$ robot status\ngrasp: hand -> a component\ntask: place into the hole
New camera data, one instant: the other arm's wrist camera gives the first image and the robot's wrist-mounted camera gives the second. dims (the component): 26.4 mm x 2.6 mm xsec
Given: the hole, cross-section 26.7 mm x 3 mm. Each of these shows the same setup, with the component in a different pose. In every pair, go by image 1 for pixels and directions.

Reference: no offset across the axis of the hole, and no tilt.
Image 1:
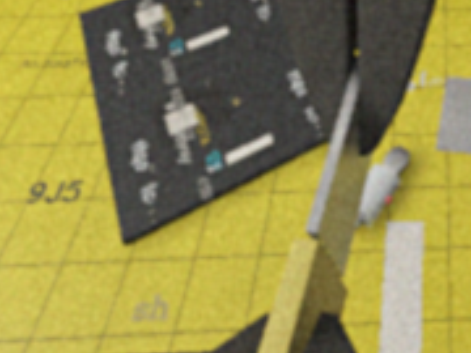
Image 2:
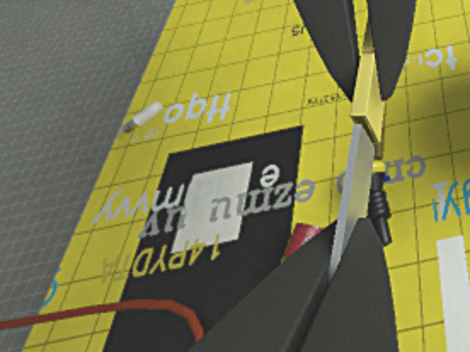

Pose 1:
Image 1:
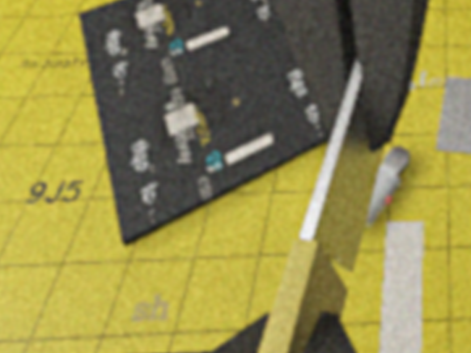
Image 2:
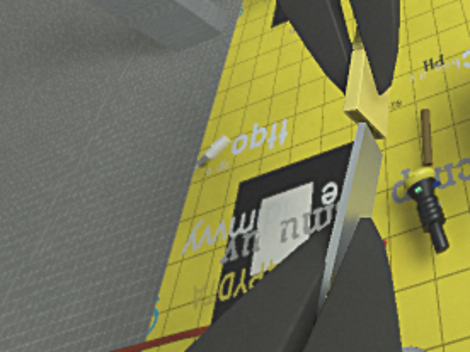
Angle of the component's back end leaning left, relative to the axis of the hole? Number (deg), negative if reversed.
-1
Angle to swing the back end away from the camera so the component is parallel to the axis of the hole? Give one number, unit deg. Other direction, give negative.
+7
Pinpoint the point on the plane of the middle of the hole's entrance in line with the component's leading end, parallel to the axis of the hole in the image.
(324, 273)

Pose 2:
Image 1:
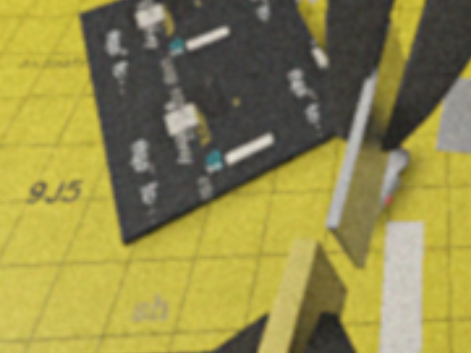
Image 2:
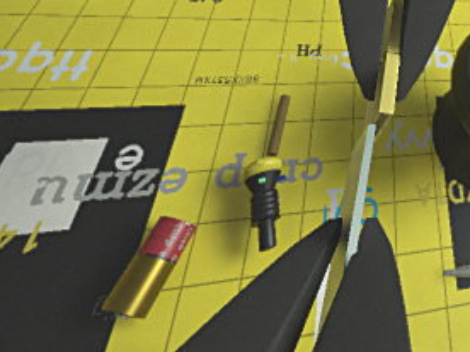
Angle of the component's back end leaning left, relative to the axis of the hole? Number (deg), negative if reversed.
0
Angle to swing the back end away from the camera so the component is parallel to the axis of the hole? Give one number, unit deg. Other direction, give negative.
+2
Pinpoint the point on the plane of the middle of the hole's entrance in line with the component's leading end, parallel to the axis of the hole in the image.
(341, 268)

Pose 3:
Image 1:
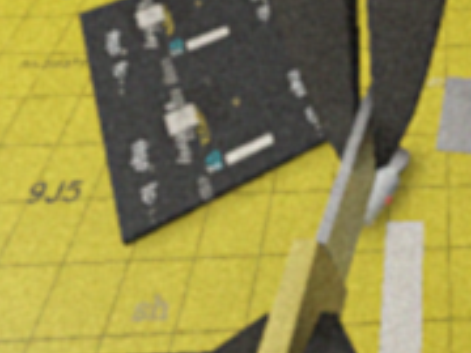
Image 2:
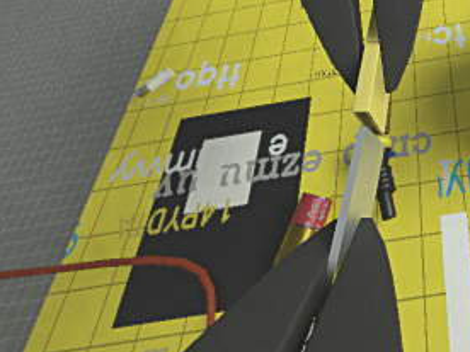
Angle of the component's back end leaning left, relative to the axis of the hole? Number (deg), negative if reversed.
-4
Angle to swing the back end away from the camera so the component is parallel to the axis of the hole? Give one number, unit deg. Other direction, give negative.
0
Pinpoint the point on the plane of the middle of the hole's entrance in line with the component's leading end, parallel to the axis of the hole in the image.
(327, 276)

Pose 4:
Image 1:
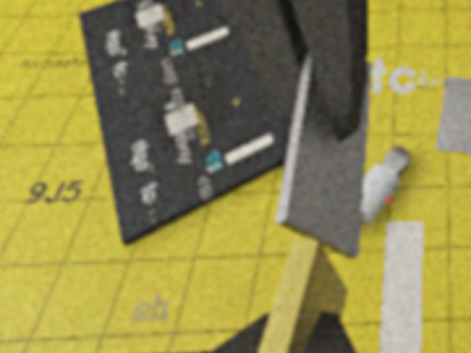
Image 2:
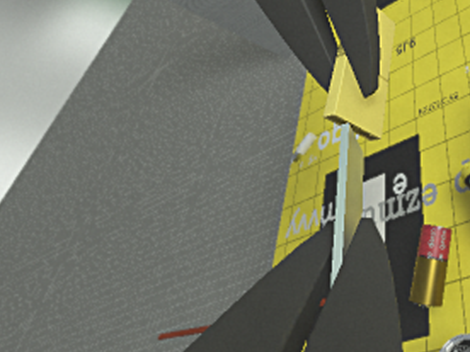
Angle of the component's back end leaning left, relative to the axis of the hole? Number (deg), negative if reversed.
+9
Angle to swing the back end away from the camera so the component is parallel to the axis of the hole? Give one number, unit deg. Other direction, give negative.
-3
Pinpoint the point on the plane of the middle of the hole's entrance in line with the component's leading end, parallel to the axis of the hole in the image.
(313, 263)
